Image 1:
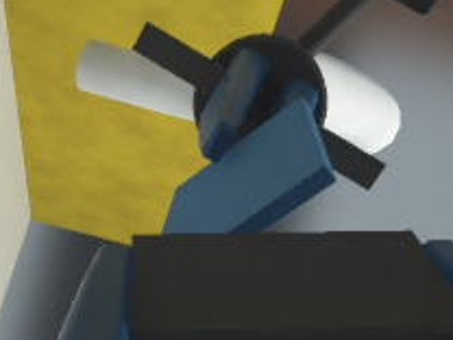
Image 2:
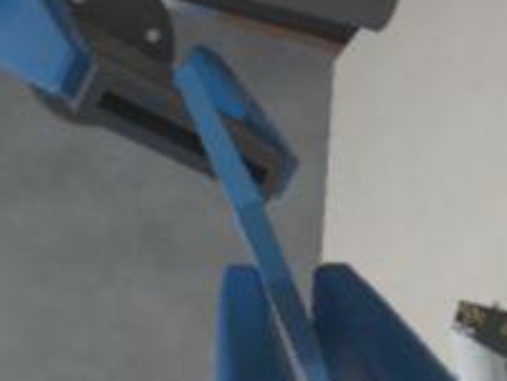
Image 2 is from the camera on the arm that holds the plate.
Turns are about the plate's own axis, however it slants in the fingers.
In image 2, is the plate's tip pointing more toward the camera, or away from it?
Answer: Away

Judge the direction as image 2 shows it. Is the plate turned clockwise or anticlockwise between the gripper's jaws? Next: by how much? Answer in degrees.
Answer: Anticlockwise, 22.9 degrees

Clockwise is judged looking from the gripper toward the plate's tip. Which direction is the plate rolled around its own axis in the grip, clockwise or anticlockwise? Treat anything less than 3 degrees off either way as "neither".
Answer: Anticlockwise
